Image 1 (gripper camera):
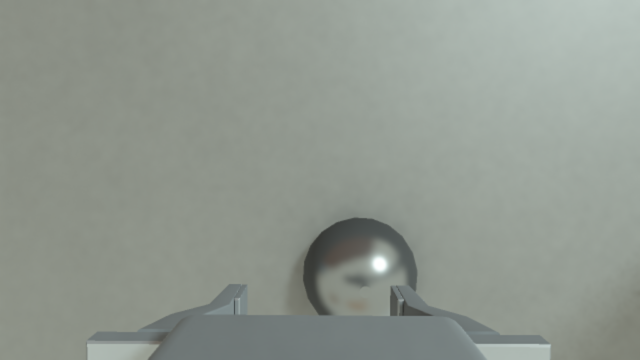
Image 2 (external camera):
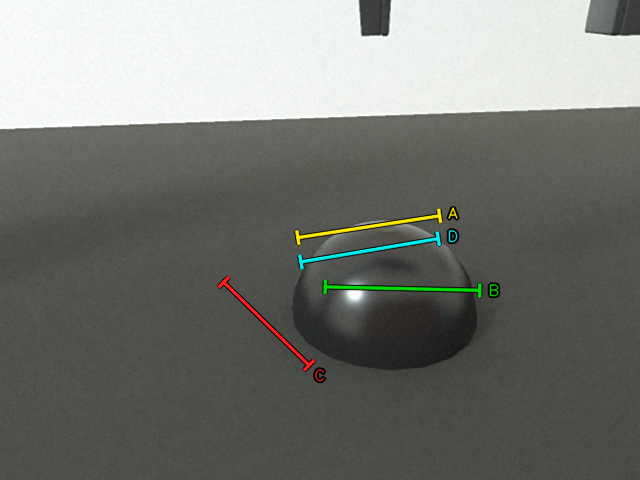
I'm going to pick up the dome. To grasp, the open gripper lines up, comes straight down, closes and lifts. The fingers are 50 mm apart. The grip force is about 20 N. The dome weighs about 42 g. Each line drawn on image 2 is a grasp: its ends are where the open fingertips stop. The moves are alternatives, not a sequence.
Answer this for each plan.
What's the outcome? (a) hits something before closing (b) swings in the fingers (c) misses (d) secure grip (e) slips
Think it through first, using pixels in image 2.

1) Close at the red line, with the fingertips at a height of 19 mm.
Open fingertips: (223, 282) and (309, 365)
Way in: clear.
Between the pads: nothing. They close 16 mm to the side of it.
Answer: c

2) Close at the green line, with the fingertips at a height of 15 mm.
Open fingertips: (325, 286) and (479, 290)
Way in: a finger hits the dome at (324, 250).
Answer: a
